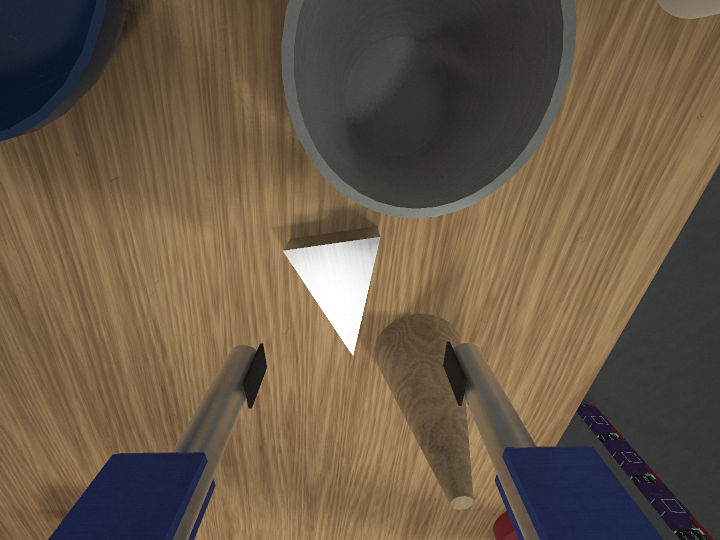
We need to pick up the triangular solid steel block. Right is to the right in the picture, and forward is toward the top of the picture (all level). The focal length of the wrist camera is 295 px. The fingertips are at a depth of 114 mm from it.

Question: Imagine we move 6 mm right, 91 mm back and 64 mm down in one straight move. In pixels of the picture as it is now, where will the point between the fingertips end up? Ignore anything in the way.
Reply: (365, 395)

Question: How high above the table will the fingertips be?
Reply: 22 mm

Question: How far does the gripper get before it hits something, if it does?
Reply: About 58 mm
